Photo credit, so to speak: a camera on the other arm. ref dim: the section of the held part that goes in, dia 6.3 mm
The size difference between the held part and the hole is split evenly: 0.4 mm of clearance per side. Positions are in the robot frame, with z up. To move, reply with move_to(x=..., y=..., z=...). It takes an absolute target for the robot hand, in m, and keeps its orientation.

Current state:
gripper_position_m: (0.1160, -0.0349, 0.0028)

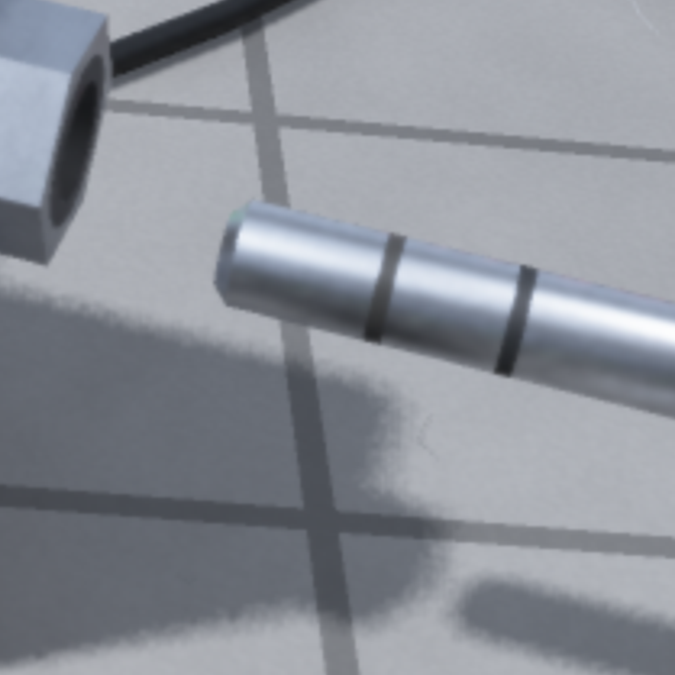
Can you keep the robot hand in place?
move_to(x=0.1160, y=-0.0349, z=0.0028)
